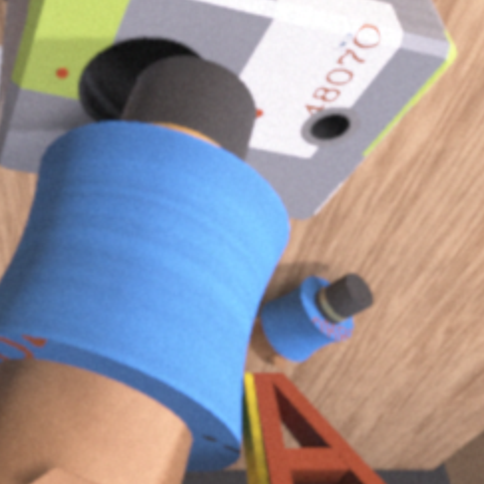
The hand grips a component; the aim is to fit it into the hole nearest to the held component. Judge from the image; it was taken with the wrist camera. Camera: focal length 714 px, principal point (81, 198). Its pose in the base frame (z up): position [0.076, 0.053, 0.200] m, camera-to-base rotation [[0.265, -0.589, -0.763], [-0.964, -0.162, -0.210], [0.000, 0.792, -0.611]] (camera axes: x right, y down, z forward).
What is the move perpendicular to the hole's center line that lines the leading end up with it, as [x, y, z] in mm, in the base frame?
[-2.6, 7.5, 0.0]

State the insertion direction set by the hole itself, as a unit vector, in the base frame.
[0.00, 0.00, -1.00]

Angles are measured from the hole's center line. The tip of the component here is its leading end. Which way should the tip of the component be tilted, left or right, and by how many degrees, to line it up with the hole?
Left, 20 degrees

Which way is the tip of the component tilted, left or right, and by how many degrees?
Right, 20 degrees

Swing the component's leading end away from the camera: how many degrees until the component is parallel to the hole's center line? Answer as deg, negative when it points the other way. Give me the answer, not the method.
0

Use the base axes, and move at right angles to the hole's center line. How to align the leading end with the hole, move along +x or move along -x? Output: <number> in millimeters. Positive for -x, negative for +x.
2.6

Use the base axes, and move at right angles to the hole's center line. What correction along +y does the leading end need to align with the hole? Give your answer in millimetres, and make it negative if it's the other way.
7.5
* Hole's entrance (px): (144, 89)
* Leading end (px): (195, 101)
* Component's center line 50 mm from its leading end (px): (93, 397)
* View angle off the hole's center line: 44°
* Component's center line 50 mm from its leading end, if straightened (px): (238, 410)
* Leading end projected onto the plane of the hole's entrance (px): (193, 86)
